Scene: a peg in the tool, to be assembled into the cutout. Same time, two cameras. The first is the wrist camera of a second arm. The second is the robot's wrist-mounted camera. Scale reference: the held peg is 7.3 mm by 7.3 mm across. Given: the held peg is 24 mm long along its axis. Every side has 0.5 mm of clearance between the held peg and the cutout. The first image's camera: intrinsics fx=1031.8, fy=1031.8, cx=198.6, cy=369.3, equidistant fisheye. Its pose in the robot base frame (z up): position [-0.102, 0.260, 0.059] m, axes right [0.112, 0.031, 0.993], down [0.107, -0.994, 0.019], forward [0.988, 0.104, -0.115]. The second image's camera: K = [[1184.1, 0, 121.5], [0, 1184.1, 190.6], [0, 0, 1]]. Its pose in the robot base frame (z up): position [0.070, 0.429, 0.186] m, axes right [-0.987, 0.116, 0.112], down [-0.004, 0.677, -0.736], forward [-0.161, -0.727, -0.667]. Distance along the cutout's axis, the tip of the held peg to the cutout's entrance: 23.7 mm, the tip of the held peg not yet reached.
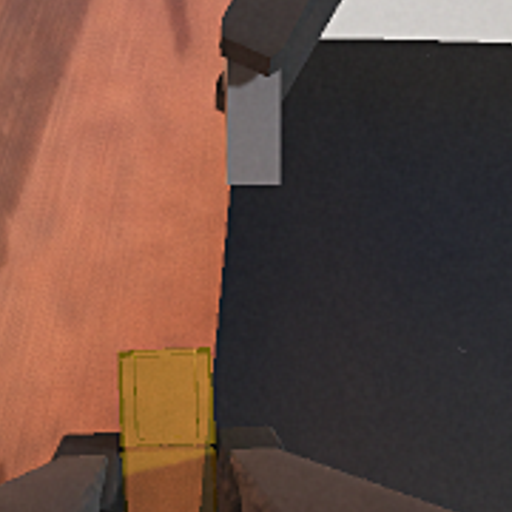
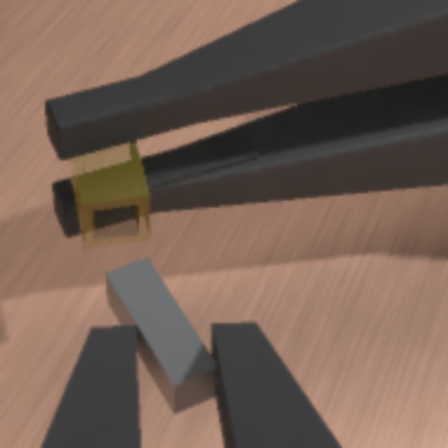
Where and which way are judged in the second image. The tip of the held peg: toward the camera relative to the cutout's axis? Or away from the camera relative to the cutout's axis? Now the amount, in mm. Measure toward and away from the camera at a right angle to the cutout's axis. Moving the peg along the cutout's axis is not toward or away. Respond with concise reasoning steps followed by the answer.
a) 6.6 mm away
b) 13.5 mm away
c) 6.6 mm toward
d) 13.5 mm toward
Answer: The second image: leading end at (127, 279), cutout at (116, 222)
The first image: leading end at (251, 184), cutout at (164, 352)
Let g be the gap along the axis, d the offset away from the second image's camera, and s the offset to the right in the second image
s ≈ -0.2 mm
In the second image it looks 9.2 mm out along the axis: 0.76 g + 0.65 d = 9.2
In the first image it looks 13.3 mm across the axis (right is positive): -0.99 d + 0.11 s = 13.3
Solving: g = 23.6 mm, d = -13.5 mm
Answer: d

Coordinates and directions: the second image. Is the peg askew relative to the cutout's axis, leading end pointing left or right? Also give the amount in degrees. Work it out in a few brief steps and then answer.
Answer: Leading end at (127, 279)
20 mm back along its center line: (184, 372)
If it were straight, that would be at (149, 384)
The difference has a component of 37.3 px right
At about 6.73 px/mm, that's 37.3 / 6.73 = 5.5 mm
Its back end leans asin(5.5 / 20) = 16° that way, so its leading end points left
Answer: 16° left
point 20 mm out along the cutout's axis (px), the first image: (158, 209)
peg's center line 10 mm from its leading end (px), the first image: (251, 114)
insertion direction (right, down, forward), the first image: [0.04, 1.00, -0.06]
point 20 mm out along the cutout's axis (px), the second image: (134, 310)
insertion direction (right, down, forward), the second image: [-0.16, -0.72, 0.67]
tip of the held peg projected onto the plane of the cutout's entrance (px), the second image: (104, 173)
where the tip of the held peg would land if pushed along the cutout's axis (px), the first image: (259, 349)
